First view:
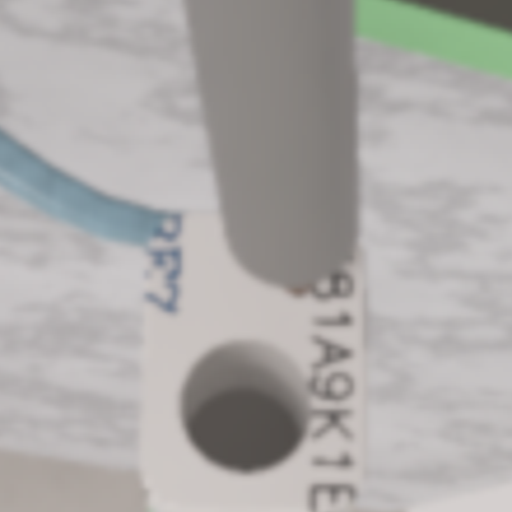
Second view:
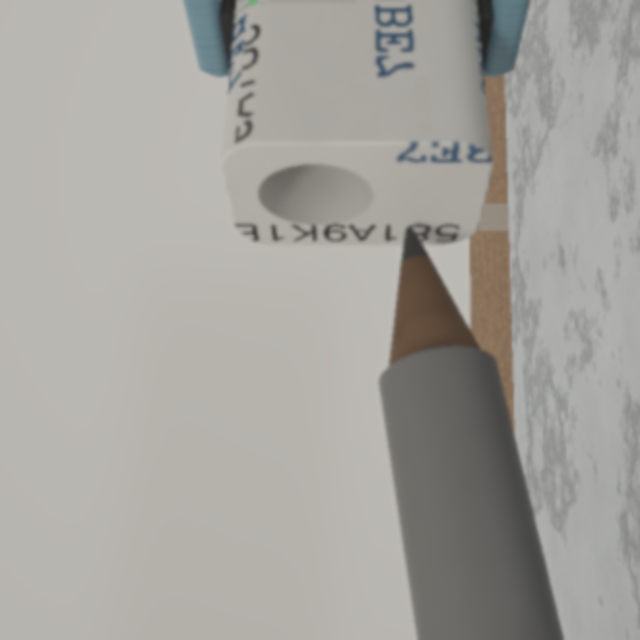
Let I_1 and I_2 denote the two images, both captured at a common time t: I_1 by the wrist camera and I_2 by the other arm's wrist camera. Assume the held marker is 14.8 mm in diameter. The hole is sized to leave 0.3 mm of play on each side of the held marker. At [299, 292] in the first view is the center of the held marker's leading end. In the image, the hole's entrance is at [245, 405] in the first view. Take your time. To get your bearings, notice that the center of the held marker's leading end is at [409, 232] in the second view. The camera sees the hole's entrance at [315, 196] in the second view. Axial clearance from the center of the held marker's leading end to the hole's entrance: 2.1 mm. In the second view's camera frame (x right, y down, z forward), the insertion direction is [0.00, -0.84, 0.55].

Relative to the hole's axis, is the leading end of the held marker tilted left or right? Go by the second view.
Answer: left

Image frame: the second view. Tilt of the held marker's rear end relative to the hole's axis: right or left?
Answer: right

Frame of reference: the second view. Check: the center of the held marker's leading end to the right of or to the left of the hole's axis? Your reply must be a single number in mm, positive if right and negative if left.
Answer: 12.7

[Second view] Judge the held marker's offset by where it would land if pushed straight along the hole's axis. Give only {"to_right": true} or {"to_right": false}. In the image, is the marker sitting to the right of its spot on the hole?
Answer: {"to_right": true}

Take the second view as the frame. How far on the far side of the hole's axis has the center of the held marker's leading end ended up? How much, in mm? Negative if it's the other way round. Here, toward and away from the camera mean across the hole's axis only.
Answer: 6.1

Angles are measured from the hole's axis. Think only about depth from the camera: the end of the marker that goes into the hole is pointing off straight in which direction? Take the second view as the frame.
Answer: Away from the camera

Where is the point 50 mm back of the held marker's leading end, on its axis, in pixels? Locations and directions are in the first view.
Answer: [280, 109]

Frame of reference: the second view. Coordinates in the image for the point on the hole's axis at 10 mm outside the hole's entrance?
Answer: [313, 263]

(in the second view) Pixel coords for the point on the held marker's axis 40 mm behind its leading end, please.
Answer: [468, 532]

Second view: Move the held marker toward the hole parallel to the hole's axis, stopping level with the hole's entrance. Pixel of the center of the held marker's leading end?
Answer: [409, 219]

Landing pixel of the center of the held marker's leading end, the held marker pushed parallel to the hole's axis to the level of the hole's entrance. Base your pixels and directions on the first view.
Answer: [298, 296]

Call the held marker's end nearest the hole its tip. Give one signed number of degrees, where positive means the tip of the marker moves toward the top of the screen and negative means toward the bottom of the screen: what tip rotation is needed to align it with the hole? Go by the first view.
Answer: 7
